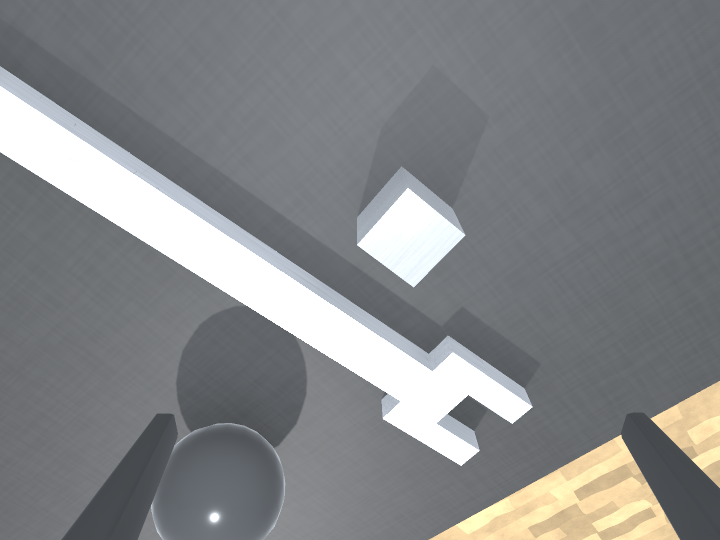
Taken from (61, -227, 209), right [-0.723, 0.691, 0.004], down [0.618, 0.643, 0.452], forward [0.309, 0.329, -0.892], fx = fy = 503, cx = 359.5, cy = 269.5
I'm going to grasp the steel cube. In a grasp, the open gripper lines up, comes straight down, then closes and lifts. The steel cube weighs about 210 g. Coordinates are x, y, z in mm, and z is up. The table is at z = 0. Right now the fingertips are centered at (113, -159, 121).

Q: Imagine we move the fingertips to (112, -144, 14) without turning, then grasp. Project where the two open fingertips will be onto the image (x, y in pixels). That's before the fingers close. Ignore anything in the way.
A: (284, 260) and (524, 260)

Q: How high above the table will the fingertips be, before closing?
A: 14 mm

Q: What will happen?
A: It slips out as the fingers close.
